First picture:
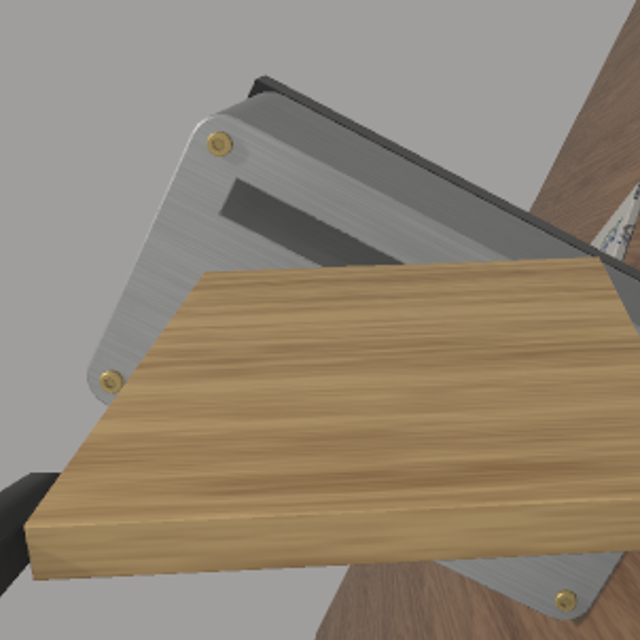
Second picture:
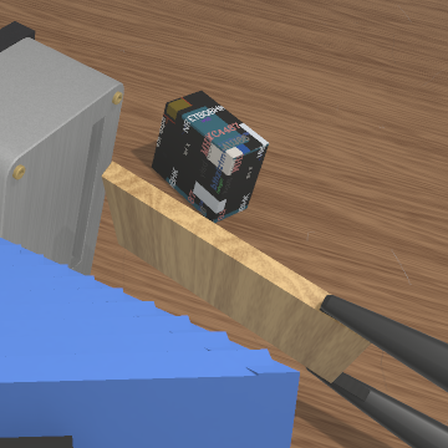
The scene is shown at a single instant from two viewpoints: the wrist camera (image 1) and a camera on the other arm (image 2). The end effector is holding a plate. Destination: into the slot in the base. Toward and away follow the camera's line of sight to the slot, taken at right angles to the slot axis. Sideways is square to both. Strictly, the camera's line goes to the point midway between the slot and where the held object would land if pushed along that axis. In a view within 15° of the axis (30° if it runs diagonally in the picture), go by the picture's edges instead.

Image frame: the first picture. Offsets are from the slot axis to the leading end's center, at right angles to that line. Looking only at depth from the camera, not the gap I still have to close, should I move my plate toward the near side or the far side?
Toward the far side.

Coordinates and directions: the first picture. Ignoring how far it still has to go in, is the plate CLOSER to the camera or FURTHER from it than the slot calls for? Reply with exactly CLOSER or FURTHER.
CLOSER

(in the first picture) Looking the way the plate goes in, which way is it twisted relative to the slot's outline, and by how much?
Counterclockwise, 29°

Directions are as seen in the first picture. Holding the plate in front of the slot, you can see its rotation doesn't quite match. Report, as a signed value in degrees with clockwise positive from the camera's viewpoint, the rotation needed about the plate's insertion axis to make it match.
+29 degrees

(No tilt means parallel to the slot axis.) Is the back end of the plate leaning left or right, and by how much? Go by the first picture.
Right, 5°

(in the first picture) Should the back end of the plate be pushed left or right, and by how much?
Left, 5°
